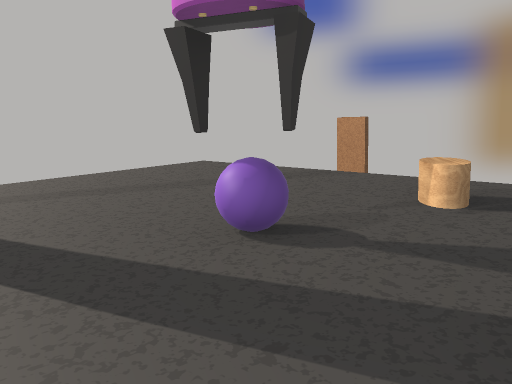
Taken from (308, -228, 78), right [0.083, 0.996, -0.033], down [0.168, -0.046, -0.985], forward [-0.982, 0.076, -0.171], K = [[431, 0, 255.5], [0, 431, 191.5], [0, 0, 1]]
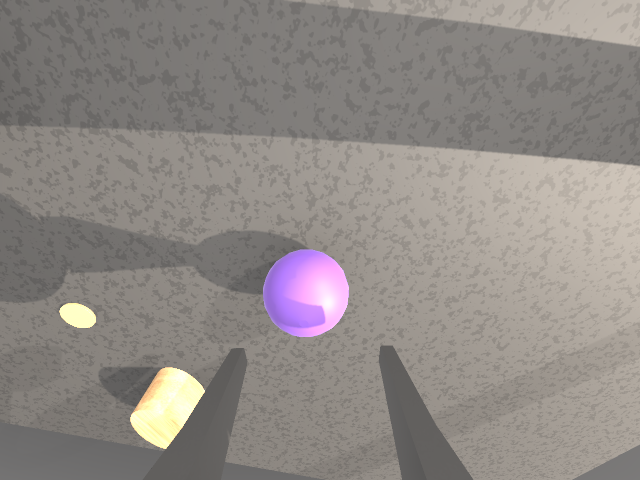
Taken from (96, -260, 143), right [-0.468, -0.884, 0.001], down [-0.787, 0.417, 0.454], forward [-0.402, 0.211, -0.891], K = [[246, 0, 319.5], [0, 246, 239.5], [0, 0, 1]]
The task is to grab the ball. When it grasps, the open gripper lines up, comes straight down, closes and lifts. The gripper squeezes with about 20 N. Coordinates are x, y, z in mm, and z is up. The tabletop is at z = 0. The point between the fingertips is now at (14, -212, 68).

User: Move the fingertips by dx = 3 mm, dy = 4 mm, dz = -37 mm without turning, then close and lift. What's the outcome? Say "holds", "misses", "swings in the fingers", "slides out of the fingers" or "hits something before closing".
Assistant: holds

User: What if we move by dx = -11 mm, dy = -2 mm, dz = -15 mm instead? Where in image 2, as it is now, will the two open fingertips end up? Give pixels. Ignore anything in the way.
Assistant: (269, 340) and (385, 338)

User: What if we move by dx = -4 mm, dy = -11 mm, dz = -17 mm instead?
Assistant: (276, 323) and (394, 321)

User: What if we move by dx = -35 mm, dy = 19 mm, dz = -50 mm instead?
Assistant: (272, 331) and (357, 329)

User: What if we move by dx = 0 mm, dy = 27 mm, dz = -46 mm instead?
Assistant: (229, 305) and (323, 303)
